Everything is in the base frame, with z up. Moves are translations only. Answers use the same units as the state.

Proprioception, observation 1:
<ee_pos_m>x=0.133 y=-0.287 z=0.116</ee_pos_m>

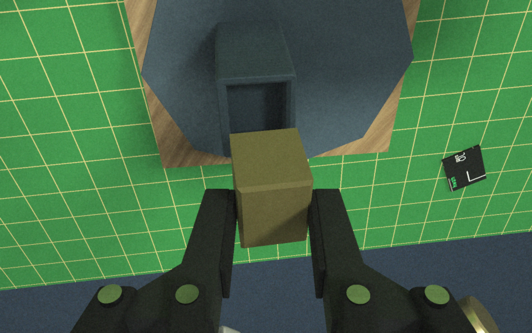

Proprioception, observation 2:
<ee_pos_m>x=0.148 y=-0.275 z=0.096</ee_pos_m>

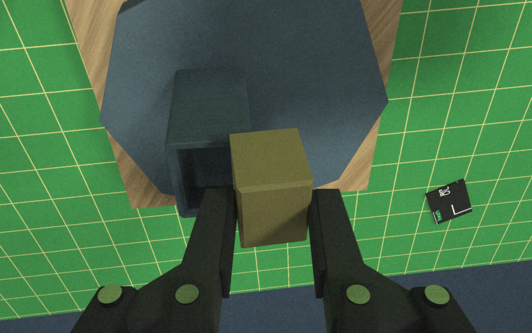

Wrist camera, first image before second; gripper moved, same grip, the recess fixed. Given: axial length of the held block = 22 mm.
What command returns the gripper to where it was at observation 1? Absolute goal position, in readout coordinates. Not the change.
x=0.133 y=-0.287 z=0.116
